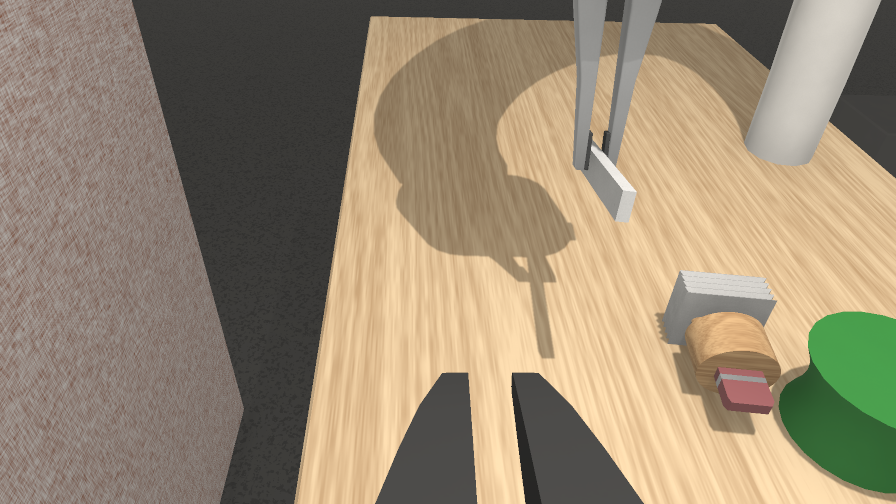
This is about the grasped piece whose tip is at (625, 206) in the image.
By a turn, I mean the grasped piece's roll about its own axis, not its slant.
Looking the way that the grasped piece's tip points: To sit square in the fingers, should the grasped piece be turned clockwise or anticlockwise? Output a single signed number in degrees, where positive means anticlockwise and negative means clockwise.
-5
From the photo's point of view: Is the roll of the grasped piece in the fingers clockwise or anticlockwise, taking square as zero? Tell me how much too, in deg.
5 degrees clockwise
